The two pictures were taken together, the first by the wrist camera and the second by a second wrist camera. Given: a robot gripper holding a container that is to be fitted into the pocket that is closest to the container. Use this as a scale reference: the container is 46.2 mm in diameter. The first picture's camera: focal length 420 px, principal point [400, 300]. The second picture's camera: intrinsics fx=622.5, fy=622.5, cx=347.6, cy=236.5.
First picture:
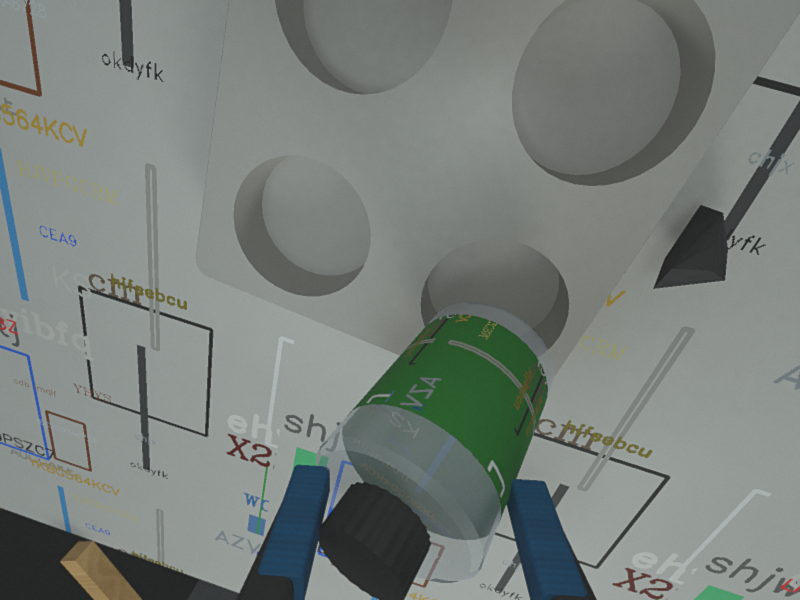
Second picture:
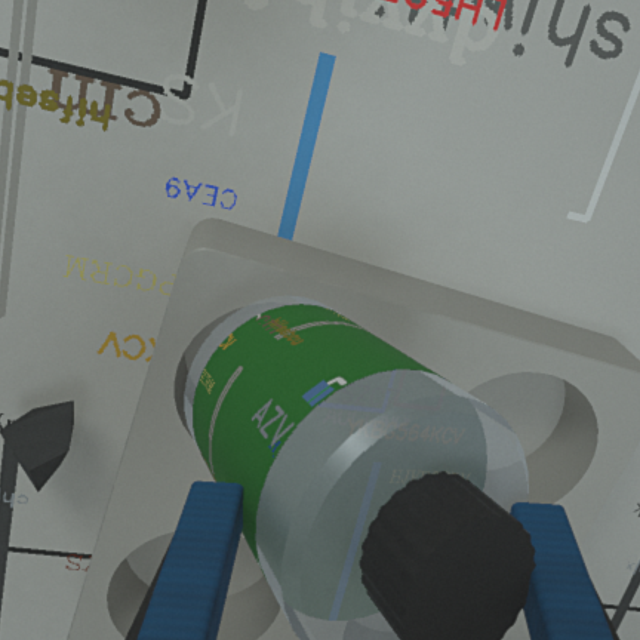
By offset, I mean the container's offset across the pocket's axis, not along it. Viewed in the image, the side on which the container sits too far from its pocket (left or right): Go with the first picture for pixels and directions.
Left
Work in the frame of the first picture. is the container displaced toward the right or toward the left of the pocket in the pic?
toward the left
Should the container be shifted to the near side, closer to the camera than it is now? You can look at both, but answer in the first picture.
Yes
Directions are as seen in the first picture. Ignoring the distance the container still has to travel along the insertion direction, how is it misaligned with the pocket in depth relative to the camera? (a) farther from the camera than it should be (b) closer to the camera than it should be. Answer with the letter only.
a
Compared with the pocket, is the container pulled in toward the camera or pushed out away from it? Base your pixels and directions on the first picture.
Pushed out
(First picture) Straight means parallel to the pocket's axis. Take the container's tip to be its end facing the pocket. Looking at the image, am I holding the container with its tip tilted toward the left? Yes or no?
No
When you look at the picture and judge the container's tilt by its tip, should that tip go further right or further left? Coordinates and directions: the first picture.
The tip should go further left.
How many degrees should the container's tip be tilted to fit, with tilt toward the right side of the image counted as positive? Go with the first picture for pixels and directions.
-21°
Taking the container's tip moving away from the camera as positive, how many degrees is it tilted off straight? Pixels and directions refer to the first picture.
-6°
